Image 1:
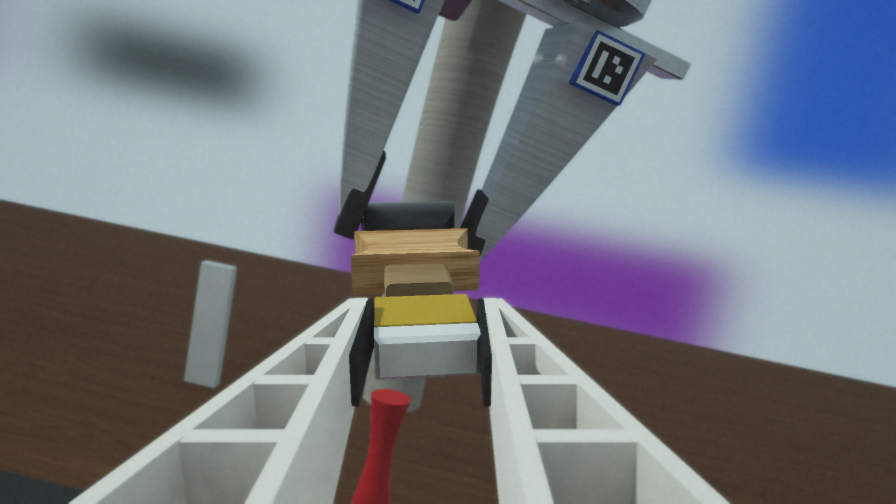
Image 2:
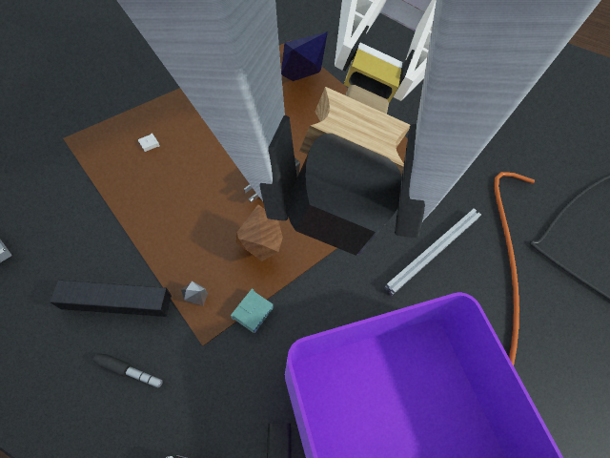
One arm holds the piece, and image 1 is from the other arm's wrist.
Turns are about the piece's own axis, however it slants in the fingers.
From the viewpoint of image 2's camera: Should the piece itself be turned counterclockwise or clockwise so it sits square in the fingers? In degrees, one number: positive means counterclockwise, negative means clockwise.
23
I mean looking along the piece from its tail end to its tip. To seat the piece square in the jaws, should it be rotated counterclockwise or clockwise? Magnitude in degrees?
23° counterclockwise
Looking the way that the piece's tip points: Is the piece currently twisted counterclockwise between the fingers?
no
